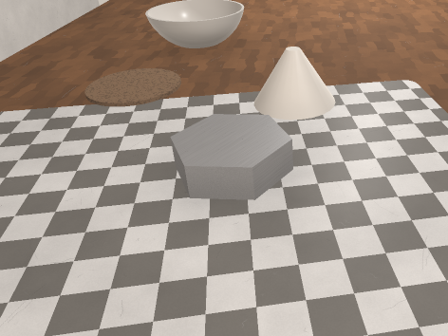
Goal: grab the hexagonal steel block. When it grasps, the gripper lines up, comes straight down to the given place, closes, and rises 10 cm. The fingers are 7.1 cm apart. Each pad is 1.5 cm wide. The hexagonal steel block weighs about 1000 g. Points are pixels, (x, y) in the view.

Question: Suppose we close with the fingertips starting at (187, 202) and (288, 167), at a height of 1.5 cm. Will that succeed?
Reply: No.
